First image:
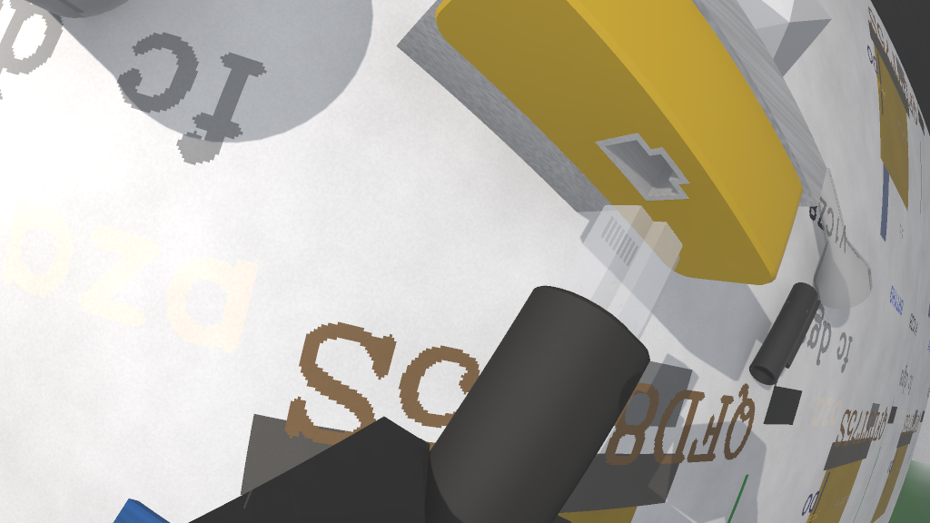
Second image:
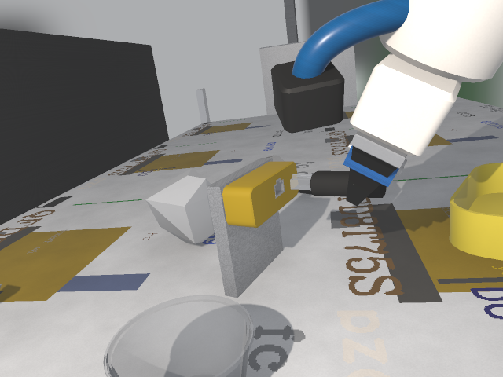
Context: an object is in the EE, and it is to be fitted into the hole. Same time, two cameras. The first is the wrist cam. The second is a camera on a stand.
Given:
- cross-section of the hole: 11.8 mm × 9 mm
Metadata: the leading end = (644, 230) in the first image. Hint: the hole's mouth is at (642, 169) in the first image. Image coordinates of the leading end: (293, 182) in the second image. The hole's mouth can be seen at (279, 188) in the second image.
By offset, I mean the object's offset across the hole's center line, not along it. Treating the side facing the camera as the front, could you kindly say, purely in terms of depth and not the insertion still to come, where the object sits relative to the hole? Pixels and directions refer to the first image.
In front of it
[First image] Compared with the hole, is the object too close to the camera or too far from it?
Too close
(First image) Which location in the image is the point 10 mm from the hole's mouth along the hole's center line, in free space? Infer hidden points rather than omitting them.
(615, 221)
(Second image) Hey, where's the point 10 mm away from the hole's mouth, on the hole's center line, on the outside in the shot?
(293, 189)
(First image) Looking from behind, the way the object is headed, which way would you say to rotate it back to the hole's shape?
Counterclockwise.
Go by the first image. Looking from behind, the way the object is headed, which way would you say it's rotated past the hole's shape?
Clockwise.
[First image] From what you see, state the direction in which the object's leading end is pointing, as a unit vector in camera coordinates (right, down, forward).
[0.54, -0.82, 0.20]
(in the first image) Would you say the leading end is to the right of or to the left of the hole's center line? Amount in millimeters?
Right, 4.2 mm
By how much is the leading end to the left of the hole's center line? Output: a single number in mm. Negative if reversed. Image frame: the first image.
-4.2
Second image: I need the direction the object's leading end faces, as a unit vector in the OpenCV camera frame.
[-0.87, -0.03, 0.50]
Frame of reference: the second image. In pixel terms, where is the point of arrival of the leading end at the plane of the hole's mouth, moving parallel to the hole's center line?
(280, 182)
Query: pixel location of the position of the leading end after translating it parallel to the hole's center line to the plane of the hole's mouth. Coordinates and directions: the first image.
(669, 178)
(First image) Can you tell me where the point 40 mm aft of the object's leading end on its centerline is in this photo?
(491, 488)
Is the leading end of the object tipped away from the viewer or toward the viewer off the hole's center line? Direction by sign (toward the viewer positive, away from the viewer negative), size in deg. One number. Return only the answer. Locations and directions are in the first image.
0
